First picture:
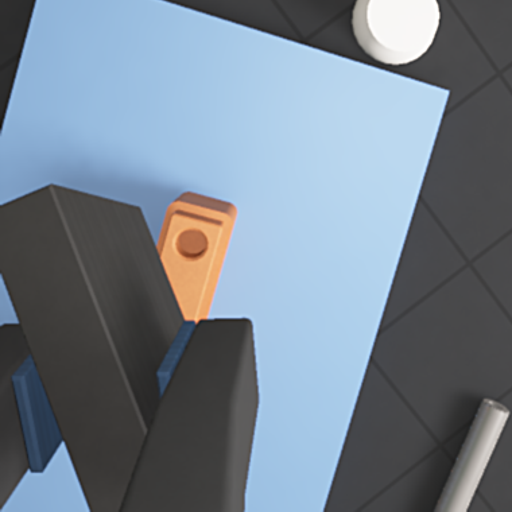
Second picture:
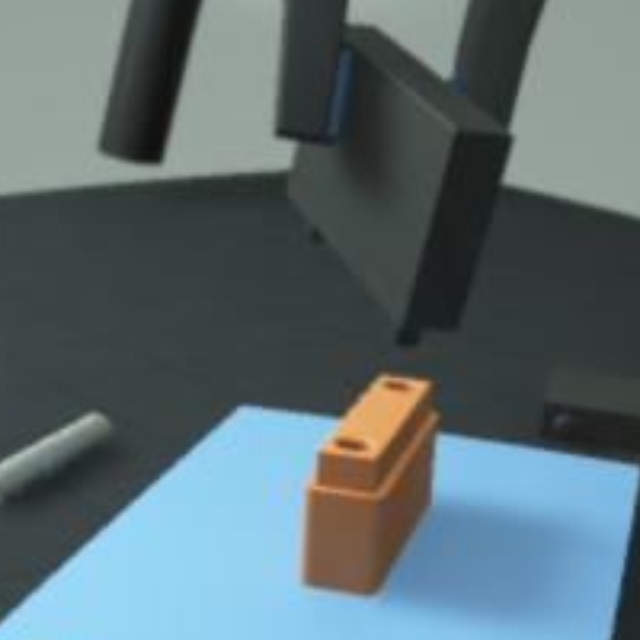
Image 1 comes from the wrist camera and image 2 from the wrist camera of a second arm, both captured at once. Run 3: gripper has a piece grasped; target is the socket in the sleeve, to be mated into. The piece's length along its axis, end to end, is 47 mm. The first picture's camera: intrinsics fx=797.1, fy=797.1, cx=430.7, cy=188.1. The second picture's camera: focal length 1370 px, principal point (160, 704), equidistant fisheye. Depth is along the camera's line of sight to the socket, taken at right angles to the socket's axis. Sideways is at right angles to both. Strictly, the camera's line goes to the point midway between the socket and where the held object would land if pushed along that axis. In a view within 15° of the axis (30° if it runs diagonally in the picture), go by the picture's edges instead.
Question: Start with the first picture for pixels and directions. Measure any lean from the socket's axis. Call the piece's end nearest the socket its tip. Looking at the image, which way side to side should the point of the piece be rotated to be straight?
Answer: Left

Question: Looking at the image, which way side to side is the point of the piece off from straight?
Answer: Right

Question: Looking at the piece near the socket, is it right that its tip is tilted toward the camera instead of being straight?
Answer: No

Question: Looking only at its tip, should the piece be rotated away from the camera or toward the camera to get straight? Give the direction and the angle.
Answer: Toward the camera, 8°

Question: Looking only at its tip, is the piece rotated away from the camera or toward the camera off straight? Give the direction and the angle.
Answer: Away from the camera, 8°

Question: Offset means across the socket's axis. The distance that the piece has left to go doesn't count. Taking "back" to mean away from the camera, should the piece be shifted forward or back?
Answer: back

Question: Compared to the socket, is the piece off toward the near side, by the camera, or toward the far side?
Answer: Toward the near side, 6.1 mm.

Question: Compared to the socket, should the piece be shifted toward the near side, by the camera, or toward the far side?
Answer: Toward the far side, 6.1 mm.

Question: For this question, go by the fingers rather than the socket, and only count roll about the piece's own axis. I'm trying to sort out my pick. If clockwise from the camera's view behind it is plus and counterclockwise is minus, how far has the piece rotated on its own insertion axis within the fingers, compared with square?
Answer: -22°

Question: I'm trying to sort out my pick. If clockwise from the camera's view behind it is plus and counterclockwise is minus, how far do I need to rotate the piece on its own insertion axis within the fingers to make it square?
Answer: 22°

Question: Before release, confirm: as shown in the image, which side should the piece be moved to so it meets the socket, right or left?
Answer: Left

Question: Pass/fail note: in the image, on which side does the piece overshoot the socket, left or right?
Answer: Right

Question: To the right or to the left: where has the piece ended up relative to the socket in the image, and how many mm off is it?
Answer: To the right, 3.9 mm

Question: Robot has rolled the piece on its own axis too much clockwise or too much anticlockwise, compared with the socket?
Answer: anticlockwise

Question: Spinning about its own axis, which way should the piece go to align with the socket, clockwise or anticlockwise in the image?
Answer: It should go clockwise.

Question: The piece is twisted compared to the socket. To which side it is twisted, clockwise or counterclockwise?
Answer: Counterclockwise
